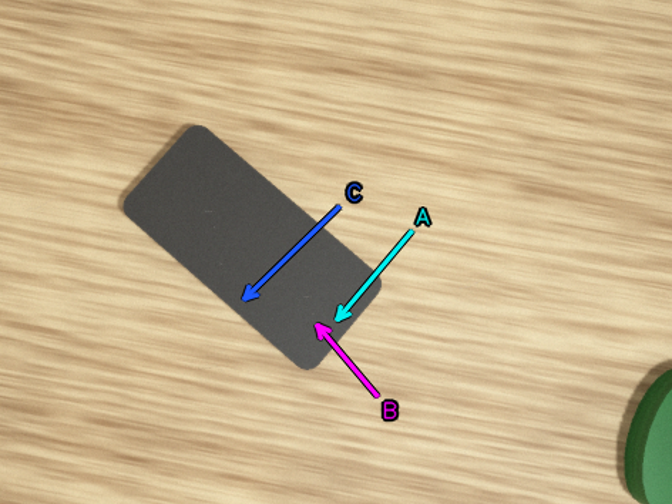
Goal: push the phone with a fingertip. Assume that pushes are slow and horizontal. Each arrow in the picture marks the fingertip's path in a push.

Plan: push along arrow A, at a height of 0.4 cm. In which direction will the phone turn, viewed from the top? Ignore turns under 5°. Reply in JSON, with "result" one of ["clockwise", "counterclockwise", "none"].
{"result": "clockwise"}
